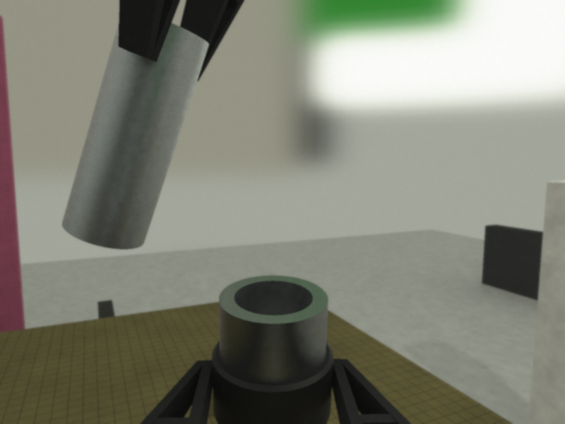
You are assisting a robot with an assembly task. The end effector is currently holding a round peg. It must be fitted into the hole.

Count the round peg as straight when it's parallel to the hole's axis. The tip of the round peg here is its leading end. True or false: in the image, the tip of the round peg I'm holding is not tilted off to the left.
False

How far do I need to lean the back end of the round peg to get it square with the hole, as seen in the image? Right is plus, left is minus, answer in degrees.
-20°

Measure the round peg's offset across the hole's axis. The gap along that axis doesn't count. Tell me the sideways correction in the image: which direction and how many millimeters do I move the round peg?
Right, 30.1 mm

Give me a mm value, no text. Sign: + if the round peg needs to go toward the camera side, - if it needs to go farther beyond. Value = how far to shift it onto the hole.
8.1
